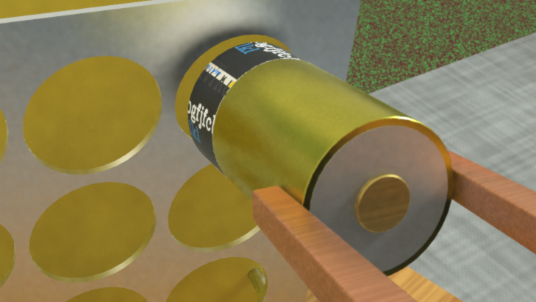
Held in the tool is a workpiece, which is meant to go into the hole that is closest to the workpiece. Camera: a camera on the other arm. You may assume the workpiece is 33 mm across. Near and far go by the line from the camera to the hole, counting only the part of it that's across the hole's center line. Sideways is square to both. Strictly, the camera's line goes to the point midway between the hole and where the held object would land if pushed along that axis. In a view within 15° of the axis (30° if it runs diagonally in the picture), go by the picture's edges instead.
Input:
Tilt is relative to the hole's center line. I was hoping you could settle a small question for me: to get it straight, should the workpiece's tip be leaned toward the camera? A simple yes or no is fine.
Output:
Yes

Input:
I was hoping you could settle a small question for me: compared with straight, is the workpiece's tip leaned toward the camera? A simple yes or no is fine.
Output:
No

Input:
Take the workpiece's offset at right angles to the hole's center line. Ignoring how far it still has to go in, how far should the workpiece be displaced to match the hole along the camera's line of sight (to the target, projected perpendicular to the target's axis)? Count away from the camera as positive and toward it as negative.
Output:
+1.9 mm

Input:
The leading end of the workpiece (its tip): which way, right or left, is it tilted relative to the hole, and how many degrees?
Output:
Left, 9°

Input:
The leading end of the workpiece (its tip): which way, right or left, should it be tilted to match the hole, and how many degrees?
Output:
Right, 9°
